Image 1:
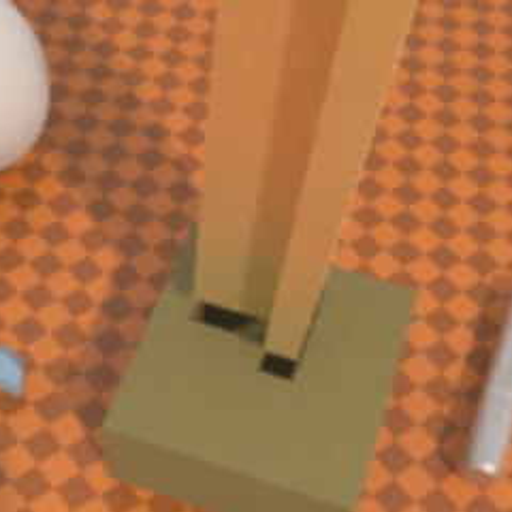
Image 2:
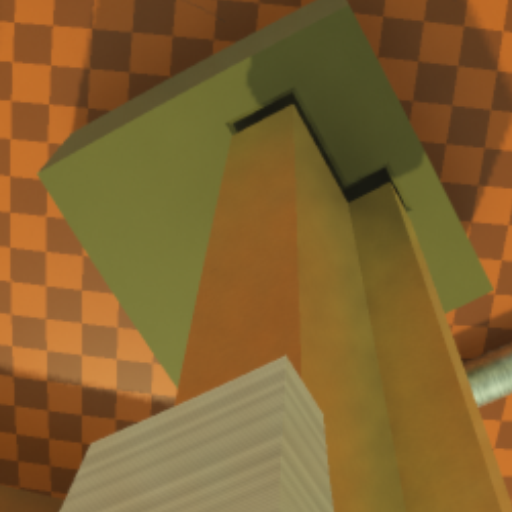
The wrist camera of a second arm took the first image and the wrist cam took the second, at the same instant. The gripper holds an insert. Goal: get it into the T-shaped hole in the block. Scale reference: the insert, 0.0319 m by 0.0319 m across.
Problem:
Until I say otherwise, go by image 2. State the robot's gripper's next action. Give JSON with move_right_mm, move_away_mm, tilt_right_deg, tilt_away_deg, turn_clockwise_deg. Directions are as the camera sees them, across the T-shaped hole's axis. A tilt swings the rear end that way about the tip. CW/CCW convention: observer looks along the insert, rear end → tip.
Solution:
{"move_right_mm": -0.1, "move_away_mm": 0.0, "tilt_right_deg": 0, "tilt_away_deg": 0, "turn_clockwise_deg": 0}
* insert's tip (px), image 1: (256, 298)
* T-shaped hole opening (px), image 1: (252, 314)
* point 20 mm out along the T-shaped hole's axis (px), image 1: (262, 266)
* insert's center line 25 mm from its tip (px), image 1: (269, 232)
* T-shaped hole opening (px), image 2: (300, 177)
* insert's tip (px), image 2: (301, 188)
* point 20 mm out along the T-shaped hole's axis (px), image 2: (302, 211)
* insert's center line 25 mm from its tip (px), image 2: (304, 235)
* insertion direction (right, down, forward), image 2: [-0.03, -0.29, 0.96]
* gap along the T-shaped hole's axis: 7 mm
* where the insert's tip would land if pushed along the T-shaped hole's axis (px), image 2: (301, 177)
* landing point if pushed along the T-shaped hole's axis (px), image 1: (252, 314)
